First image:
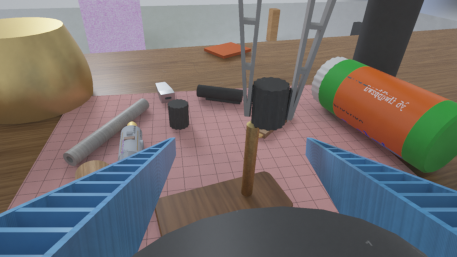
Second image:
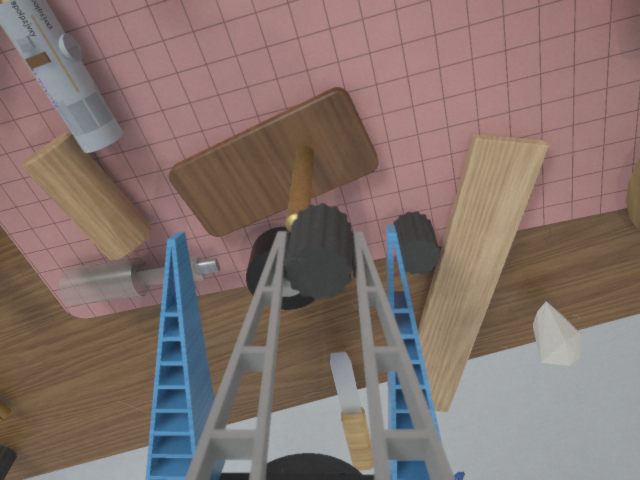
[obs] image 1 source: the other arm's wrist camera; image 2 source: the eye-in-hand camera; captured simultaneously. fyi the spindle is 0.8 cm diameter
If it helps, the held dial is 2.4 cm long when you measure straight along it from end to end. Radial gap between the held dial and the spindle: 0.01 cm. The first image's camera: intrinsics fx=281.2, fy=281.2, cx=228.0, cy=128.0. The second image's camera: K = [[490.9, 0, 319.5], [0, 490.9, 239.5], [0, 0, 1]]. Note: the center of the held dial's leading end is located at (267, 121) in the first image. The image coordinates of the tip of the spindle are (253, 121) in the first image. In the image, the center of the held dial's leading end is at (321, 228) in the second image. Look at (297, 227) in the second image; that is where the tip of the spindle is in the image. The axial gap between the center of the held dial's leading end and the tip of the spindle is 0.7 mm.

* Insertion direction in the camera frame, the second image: [0.02, -0.57, 0.82]
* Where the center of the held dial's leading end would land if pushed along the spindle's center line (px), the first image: (267, 122)
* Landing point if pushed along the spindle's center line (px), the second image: (321, 227)
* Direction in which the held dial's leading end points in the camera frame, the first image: [-0.01, 0.84, 0.54]
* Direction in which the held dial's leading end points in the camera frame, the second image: [0.05, -0.57, 0.82]
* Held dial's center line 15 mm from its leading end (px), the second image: (319, 255)
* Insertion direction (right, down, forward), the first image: [-0.04, 0.84, 0.54]
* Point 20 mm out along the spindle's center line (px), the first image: (256, 90)
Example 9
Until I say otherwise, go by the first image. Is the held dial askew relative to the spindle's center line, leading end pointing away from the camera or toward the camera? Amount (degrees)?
0°
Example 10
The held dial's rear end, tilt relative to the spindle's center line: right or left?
Left
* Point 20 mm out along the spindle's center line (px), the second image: (293, 264)
